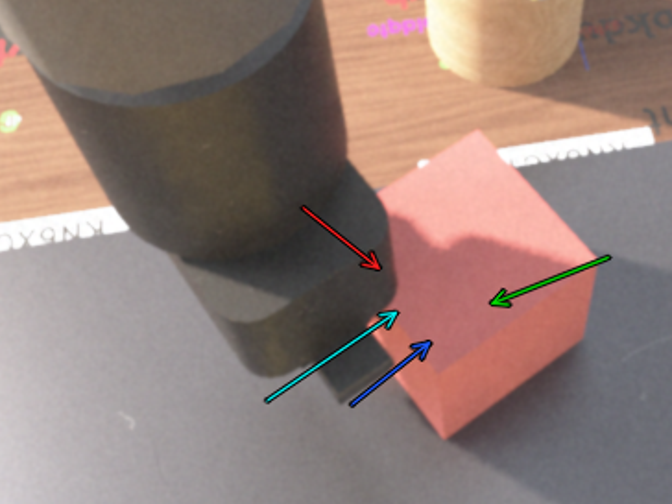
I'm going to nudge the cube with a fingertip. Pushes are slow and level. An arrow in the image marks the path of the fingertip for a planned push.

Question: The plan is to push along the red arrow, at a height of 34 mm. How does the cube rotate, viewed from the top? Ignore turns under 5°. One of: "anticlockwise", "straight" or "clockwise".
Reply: anticlockwise
